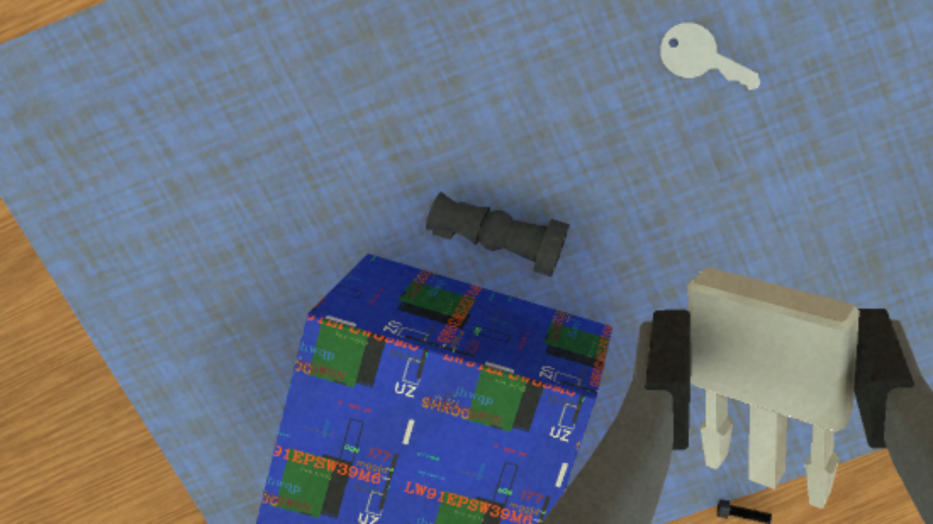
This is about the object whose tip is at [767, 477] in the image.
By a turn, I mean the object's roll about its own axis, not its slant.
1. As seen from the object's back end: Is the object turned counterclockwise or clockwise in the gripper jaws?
Clockwise

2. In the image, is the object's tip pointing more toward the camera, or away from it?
Away

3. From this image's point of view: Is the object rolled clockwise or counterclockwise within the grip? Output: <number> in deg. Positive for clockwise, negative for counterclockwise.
27

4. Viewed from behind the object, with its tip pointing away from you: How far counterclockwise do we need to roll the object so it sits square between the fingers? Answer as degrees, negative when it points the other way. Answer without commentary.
27
